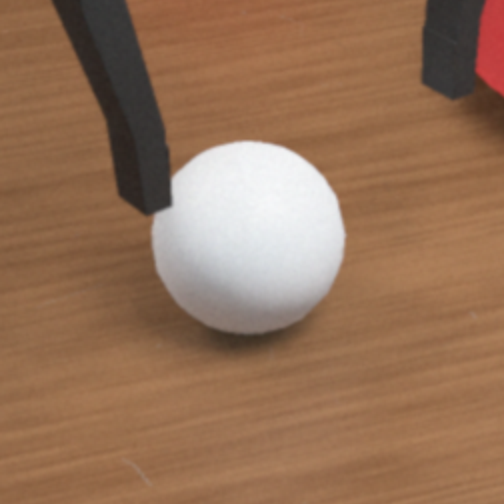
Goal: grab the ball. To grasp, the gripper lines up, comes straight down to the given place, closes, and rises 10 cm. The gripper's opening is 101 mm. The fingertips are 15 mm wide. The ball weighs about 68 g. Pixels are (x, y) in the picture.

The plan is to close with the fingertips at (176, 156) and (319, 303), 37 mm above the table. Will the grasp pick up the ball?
Yes.
